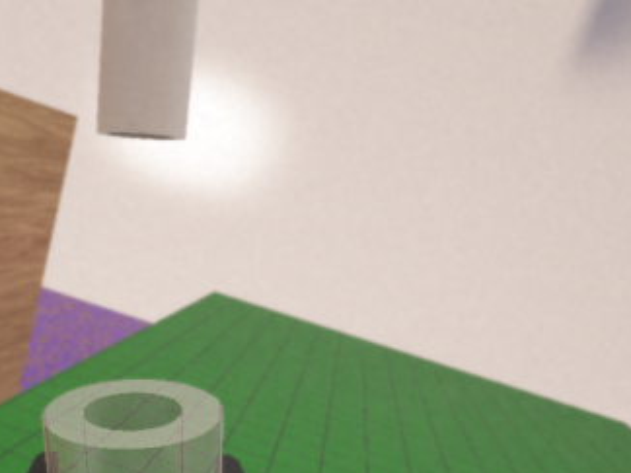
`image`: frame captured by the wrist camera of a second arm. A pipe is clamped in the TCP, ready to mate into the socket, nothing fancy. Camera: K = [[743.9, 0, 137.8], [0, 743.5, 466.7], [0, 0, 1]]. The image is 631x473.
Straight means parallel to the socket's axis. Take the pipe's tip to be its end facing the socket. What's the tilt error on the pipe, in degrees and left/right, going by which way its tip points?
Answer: 6° left
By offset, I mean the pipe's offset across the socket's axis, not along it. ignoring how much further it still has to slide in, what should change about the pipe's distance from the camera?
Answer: make it closer
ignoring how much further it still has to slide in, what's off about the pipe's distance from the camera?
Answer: it's too far
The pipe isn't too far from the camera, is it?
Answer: Yes, it is.
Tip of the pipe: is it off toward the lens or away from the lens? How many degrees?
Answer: Toward the lens, 7°
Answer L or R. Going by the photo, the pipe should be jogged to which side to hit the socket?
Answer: L
